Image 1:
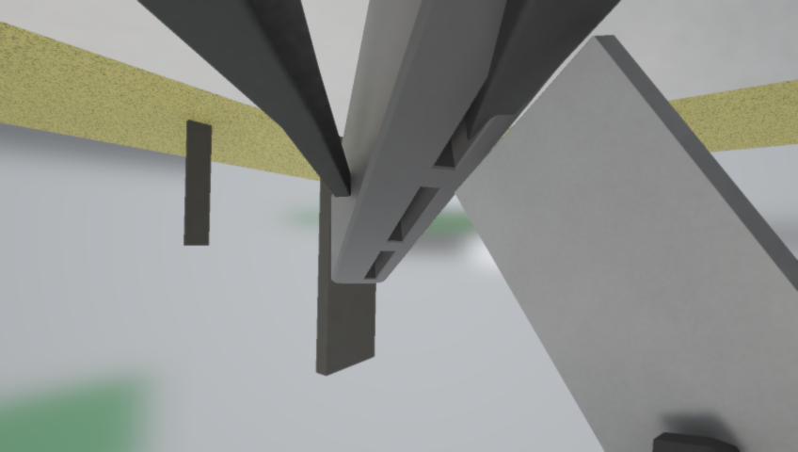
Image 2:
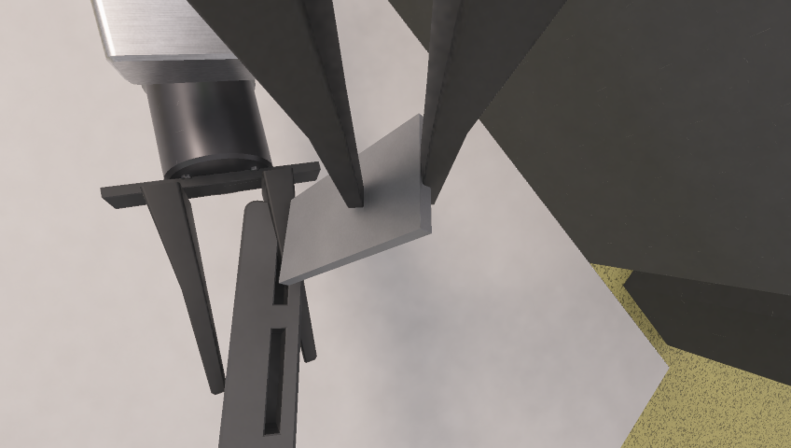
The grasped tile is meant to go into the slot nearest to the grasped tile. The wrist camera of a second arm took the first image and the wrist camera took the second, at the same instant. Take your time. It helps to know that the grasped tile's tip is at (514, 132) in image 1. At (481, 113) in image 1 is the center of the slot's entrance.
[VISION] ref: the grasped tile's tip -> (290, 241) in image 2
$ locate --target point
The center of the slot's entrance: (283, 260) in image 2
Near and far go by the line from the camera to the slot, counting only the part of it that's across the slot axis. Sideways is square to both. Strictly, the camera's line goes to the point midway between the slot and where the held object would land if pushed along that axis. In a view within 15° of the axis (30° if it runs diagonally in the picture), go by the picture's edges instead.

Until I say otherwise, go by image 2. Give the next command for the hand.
Tilt the grasped tile's back end 22.8 degrees left and 5.0 degrees towards the camera, pivoting on its tip. Turn it 4.8 degrees counterclockwise, as seen from its back end. Move the grasped tile 7.8 mm towards the camera. Then push it straight in.

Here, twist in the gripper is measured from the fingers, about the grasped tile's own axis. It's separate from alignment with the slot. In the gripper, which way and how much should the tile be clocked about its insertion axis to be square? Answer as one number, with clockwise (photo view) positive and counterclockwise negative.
-4.5°

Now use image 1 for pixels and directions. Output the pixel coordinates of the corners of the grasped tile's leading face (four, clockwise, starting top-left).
(593, 34), (613, 33), (469, 187), (453, 192)

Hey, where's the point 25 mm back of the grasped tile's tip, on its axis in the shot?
(580, 231)

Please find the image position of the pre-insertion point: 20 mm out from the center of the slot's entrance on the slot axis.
(495, 185)

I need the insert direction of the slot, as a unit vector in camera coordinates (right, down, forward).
[-0.07, -0.92, 0.38]

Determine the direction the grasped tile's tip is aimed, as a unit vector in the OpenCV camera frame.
[-0.45, -0.86, 0.24]

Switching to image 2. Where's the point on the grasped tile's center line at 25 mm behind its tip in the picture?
(315, 227)

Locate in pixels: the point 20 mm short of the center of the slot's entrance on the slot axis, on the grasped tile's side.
(286, 249)

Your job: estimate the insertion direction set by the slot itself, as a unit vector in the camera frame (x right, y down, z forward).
[-0.36, 0.33, 0.87]

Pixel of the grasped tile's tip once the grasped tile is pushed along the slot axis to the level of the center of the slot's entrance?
(288, 247)

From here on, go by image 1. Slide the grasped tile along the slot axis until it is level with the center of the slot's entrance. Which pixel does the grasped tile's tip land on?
(505, 91)
